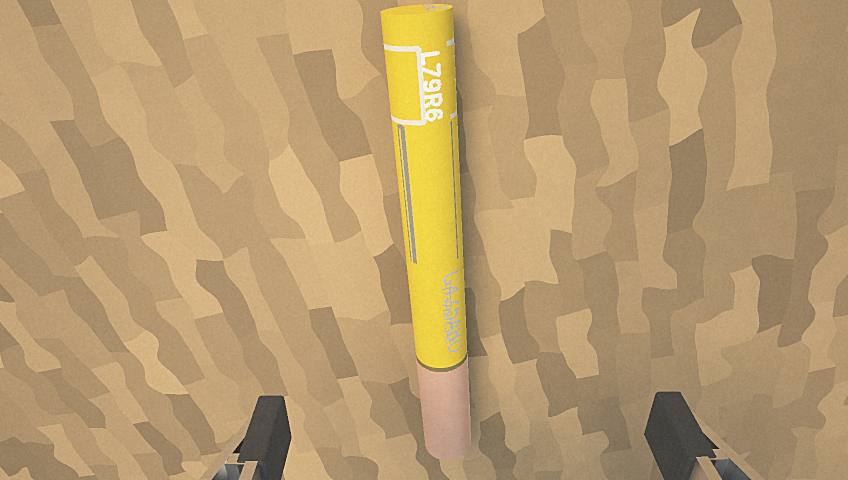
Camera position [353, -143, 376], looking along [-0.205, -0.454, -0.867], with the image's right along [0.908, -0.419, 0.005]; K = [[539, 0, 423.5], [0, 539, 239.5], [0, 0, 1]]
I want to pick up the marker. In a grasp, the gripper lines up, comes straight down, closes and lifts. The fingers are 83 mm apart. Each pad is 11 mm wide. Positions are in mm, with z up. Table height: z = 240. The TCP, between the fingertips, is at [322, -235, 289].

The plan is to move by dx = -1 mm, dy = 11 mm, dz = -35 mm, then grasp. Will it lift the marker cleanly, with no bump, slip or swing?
No

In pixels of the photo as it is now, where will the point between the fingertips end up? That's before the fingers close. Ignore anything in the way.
[441, 292]

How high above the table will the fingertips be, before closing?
14 mm
